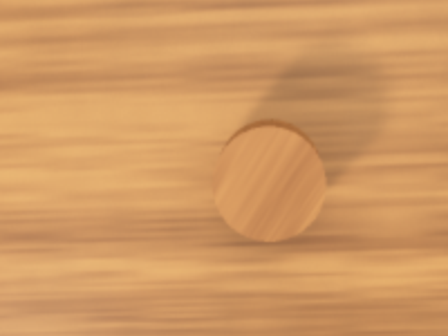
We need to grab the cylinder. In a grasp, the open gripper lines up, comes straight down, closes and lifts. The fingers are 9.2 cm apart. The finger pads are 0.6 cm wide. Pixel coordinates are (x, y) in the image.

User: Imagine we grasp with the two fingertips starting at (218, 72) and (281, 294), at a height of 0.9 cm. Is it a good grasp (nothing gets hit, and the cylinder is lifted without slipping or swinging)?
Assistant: Yes.
